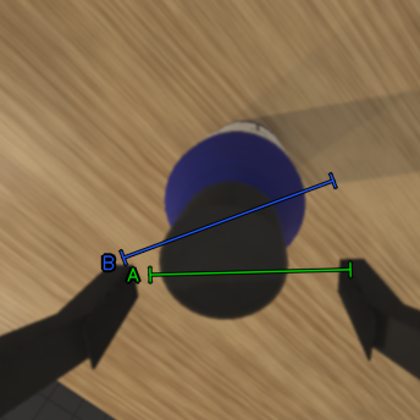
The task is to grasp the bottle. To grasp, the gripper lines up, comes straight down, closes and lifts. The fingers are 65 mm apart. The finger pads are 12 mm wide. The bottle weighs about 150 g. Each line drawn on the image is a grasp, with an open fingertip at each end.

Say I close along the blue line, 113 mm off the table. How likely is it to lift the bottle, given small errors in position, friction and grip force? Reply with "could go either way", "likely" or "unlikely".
likely
